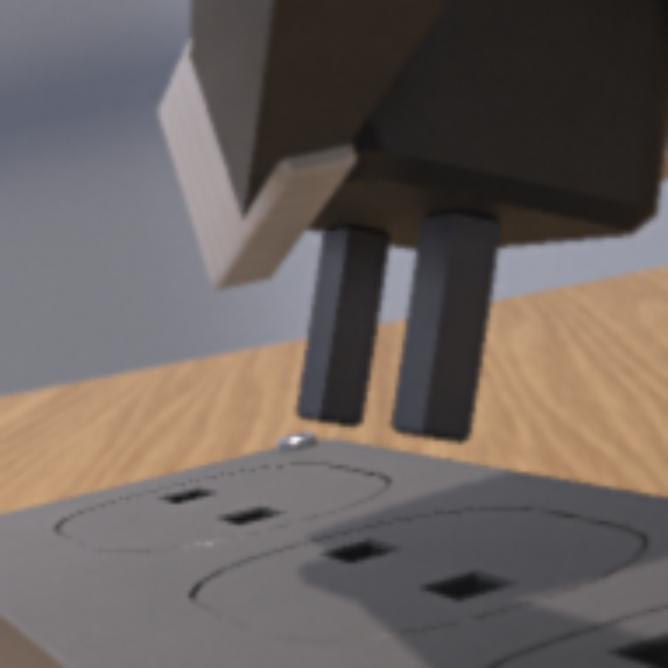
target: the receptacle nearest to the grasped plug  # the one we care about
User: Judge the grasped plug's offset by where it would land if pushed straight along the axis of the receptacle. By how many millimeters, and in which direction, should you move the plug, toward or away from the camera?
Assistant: 2.1 mm away from the camera
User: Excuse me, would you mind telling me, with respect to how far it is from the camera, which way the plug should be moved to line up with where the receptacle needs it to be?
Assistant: Farther from the camera
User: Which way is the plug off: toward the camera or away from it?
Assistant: Toward the camera, 2.1 mm.
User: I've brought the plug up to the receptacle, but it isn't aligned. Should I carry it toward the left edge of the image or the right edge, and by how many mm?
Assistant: The right edge, 1.0 mm
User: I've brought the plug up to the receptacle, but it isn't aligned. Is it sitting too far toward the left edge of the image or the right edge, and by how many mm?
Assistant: The left edge, 1.0 mm
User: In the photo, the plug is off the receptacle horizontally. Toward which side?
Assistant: The left side
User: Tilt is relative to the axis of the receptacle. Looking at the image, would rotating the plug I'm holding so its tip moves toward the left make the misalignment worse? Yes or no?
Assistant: Yes
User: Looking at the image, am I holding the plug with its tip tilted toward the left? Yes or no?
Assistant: Yes
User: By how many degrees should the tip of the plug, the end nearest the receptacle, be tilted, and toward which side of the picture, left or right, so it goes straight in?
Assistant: 20° to the right
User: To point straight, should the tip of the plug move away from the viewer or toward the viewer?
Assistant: away
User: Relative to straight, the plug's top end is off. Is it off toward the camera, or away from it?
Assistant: away
